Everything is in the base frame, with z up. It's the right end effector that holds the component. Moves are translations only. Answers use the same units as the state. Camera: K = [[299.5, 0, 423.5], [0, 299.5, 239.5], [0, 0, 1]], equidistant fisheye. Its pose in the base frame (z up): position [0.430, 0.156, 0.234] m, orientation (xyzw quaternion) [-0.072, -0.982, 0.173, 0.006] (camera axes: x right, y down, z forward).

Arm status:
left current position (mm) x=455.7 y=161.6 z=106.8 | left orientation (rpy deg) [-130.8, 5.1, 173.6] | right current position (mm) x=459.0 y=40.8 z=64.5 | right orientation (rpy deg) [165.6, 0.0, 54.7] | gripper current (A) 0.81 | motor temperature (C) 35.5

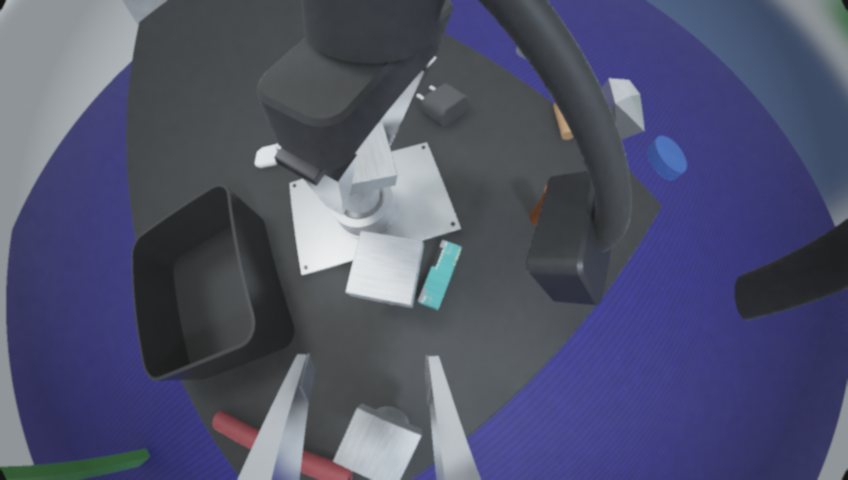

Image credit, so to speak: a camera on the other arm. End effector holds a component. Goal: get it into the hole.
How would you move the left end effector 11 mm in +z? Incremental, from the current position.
x=0.0 y=0.0 z=11.0

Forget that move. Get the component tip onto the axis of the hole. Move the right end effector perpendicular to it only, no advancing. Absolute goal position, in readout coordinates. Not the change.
x=459.1 y=40.7 z=64.5

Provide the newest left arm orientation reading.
[-130.8, 5.1, 173.6]
